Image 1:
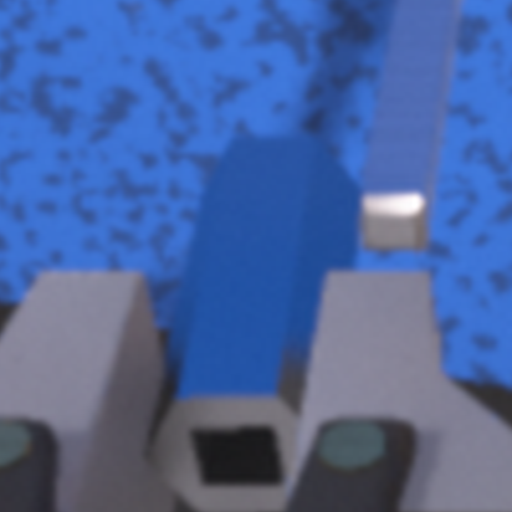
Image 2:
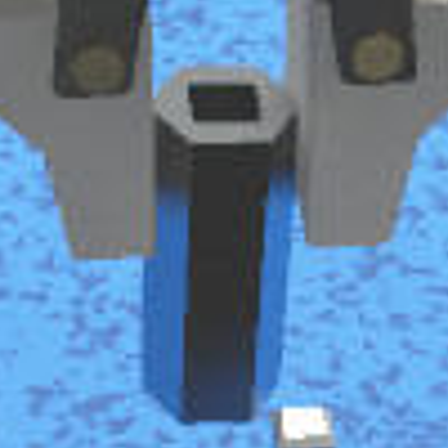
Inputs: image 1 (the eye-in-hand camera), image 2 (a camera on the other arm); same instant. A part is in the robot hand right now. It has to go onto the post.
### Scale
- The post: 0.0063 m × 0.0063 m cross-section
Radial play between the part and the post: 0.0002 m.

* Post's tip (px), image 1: (391, 231)
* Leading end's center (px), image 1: (283, 191)
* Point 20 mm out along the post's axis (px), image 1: (368, 370)
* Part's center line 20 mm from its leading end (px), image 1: (258, 335)
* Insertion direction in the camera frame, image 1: [0.00, -0.64, 0.77]
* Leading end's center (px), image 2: (210, 385)
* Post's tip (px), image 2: (303, 422)
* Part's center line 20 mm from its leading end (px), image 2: (218, 229)
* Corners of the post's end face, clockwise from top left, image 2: (276, 408), (325, 405), (331, 437), (281, 439)
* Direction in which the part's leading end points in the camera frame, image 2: [-0.06, 0.65, 0.76]
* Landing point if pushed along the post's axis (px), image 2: (210, 394)
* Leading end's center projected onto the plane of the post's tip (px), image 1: (285, 183)

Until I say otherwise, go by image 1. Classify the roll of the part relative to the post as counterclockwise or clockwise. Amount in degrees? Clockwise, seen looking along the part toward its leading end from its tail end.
Counterclockwise, 1°

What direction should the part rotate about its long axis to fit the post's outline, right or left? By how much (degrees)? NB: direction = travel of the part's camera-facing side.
Right, 1°

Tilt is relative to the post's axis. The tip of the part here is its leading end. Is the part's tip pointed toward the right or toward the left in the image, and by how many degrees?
Toward the left, 3°

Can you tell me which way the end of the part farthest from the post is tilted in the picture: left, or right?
Right

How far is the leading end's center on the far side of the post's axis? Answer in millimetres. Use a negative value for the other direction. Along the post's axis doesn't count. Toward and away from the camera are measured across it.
-2.9

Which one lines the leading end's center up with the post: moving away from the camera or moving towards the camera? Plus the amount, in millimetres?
Away, 2.9 mm
